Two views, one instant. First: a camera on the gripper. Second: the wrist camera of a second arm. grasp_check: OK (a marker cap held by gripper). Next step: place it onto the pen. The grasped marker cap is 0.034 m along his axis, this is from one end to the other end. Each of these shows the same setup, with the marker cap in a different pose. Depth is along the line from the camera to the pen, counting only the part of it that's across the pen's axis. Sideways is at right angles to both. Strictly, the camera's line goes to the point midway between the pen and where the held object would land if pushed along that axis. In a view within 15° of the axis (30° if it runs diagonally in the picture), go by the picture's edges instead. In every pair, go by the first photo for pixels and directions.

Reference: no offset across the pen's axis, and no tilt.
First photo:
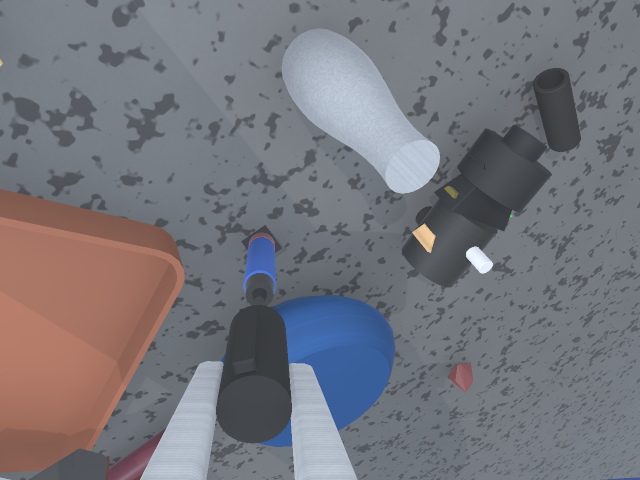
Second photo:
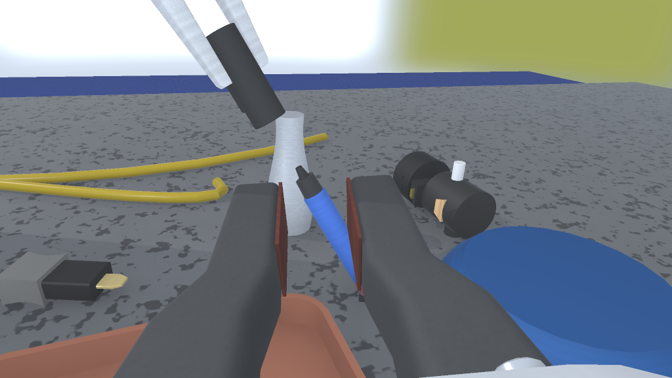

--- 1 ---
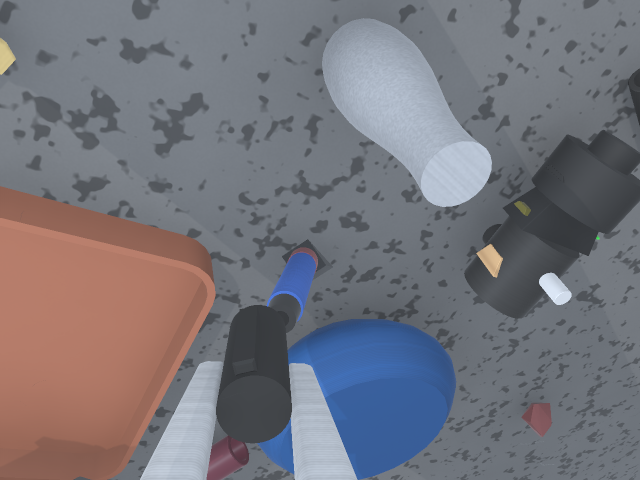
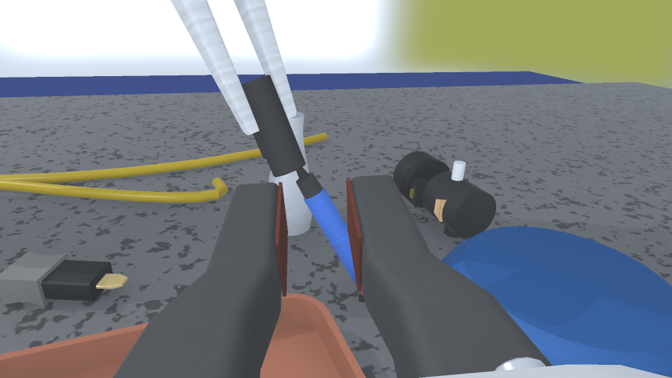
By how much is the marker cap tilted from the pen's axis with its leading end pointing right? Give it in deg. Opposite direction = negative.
-9
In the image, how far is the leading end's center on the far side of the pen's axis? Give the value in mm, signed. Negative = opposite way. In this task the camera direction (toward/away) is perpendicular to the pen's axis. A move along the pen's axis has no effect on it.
2.4
